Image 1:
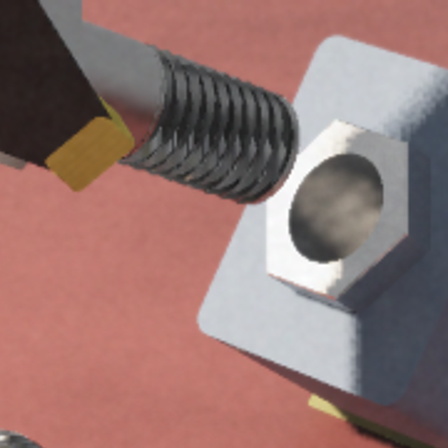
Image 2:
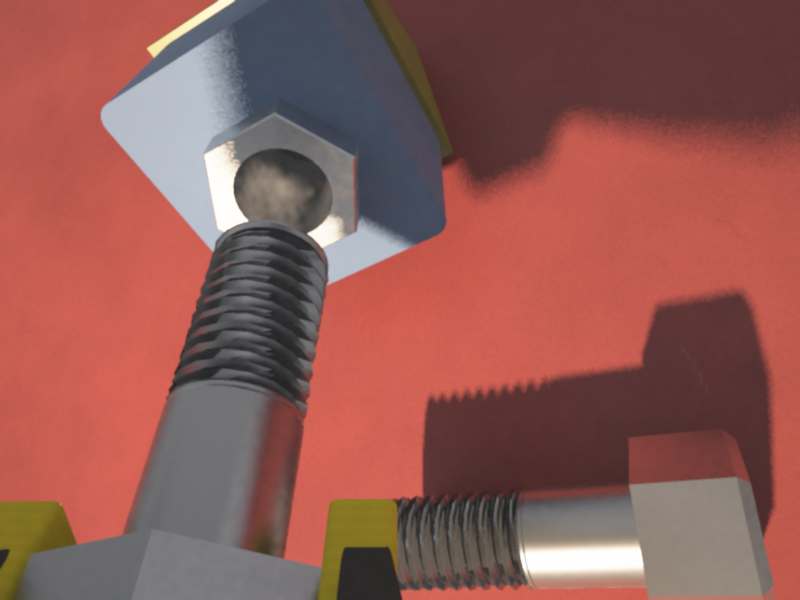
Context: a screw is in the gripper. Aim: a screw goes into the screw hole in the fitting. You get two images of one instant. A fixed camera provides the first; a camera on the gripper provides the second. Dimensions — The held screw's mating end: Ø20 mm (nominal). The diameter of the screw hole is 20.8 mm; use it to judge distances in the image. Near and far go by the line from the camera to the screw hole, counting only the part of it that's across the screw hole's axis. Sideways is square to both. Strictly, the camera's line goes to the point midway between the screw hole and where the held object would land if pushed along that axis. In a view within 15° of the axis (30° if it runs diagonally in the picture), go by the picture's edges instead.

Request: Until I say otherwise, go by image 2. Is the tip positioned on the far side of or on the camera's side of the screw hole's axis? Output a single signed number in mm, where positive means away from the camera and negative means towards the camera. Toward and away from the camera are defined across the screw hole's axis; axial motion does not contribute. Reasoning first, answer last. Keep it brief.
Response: Image 2: tip at x=273, y=259, screw hole at x=282, y=194
Image 1: tip at x=262, y=150, screw hole at x=335, y=208
Let g be the gap along the axis, d the offset away from image 2's camera, and s the offset to the right in image 2
s ≈ 1.9 mm
In image 2 it looks 11.0 mm out along the axis: 0.51 g + 0.86 d - 0.01 s = 11.0
In image 1 it looks -1.4 mm across the axis (down is positive): 0.77 d + 0.64 s = -1.4
Solving: g = 27.3 mm, d = -3.4 mm
Answer: -3.4
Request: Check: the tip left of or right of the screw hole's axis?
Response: Right
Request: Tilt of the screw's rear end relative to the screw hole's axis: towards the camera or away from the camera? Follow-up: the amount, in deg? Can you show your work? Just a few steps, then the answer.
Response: If it were straight, the screw would be seen about 36° from end-on
It's seen about 47° from end-on
Its rear end leans 47 - 36 = 11° away from the camera, so its tip points towards the camera
Answer: Away, 11 deg
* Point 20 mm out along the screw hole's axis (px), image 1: x=270, y=165
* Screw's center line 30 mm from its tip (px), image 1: x=131, y=102
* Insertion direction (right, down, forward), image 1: [0.55, 0.18, 0.82]
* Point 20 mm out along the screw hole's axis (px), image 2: x=265, y=247
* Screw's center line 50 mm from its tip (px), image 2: x=203, y=555
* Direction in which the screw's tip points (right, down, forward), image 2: [0.04, -0.76, 0.65]
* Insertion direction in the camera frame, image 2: [0.01, -0.61, 0.79]
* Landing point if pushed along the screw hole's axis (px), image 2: x=296, y=184
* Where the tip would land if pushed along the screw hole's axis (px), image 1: x=352, y=209
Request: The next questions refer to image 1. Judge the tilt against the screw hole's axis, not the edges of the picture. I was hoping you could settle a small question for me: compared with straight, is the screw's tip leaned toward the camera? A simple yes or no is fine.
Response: Yes
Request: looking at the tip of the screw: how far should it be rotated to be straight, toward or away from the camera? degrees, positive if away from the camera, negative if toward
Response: +5°
